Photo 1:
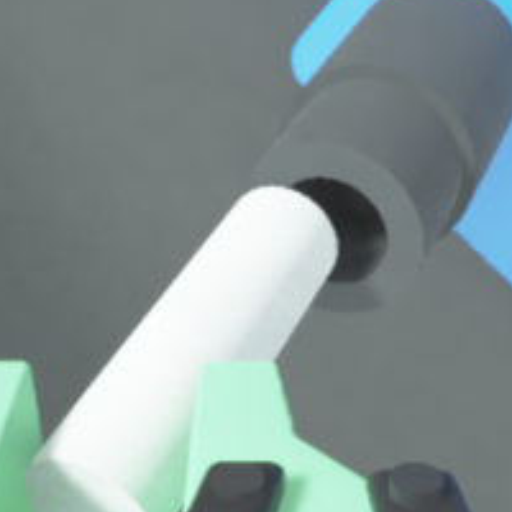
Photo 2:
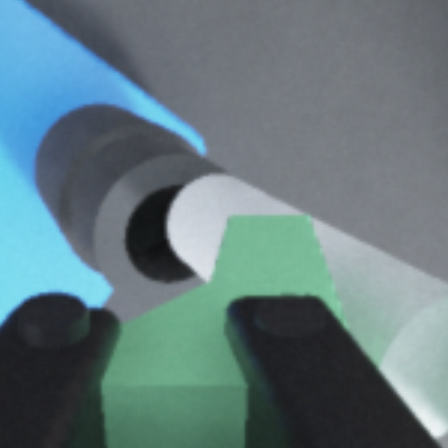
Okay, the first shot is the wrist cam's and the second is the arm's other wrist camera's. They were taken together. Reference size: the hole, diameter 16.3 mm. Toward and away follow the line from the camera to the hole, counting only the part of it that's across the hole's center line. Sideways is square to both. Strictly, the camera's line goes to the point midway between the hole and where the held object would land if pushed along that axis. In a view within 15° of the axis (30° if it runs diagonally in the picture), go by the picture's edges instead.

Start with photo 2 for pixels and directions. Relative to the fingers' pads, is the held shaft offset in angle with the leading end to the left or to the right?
left
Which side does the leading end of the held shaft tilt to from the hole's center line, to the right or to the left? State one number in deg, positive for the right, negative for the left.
0.0
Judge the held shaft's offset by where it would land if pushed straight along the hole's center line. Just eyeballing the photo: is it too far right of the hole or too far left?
It's too far right.
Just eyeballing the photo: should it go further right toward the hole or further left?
It should go further left.
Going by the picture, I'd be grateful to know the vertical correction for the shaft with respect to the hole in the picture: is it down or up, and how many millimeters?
Down, 1.8 mm
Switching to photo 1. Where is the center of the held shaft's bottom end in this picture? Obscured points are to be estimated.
(283, 238)
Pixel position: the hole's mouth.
(329, 231)
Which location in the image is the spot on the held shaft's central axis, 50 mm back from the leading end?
(109, 483)
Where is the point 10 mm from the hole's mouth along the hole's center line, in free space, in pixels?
(303, 271)
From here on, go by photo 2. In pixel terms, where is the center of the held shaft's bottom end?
(213, 221)
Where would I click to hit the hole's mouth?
(174, 235)
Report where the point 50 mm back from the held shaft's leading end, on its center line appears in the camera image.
(407, 351)
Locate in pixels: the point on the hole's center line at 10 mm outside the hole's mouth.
(197, 254)
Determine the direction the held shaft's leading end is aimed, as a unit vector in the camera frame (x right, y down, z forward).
[-0.37, -0.09, 0.92]
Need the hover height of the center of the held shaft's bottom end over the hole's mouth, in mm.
1.1 mm
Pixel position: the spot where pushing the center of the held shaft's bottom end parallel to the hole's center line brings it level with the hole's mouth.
(211, 220)
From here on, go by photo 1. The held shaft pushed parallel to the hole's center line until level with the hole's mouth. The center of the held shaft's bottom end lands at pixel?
(286, 234)
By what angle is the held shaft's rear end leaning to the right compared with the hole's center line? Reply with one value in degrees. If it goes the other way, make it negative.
0.0
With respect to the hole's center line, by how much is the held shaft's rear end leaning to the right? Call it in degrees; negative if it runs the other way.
0.0
